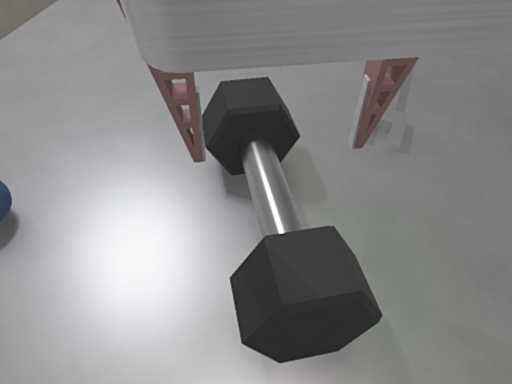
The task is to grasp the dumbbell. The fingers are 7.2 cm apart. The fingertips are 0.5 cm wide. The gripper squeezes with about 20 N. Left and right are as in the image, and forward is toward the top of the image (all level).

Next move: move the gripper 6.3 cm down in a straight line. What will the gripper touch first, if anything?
Nothing
